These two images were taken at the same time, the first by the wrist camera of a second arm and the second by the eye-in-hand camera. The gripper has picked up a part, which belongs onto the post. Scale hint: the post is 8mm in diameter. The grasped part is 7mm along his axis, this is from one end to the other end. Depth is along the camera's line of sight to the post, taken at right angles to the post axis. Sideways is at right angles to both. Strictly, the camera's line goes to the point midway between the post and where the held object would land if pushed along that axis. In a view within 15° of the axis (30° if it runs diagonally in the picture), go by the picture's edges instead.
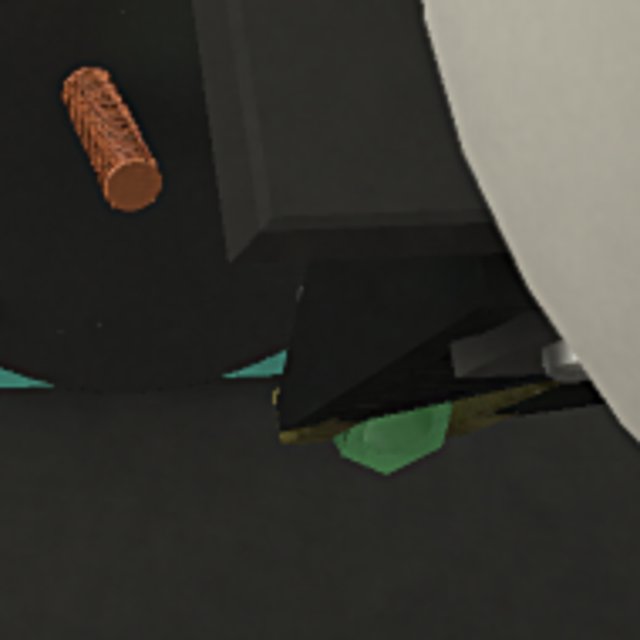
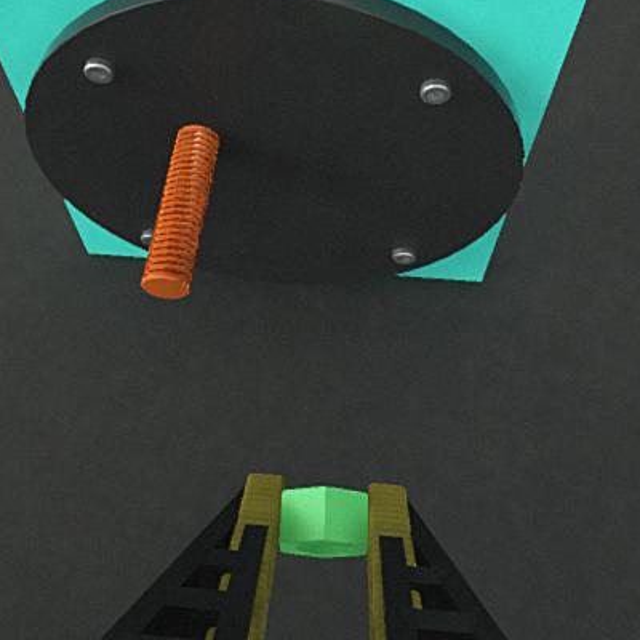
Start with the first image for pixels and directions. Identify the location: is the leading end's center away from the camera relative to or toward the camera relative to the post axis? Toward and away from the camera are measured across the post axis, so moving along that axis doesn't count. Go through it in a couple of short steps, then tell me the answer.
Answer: The first image: leading end at (375, 393), post at (133, 186)
The second image: leading end at (324, 497), post at (165, 288)
Let g be the gap along the axis, d the offset away from the first image's camera, and s the offset to the right in the first image
s ≈ 14.0 mm
In the first image it looks 36.4 mm out along the axis: 0.54 g + 0.84 d - 0.06 s = 36.4
In the second image it looks 25.9 mm out along the axis: 0.91 g + 0.29 d - 0.29 s = 25.9
Solving: g = 23.6 mm, d = 29.1 mm
=> away
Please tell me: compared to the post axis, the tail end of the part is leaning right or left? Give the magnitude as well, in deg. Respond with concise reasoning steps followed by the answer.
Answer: Leading end at (375, 393)
10 mm back along its center line: (410, 445)
If it were straight, that would be at (406, 445)
The difference has a component of 2.9 px right
At about 8.65 px/mm, that's 2.9 / 8.65 = 0.3 mm
Its tail end leans asin(0.3 / 10) = 2° that way, so its leading end points left
=> right, 2°
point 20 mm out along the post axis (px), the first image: (171, 268)
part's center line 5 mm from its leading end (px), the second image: (323, 535)
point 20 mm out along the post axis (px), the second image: (135, 422)
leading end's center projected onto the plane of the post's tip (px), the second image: (333, 345)
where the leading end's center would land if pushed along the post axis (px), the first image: (311, 290)
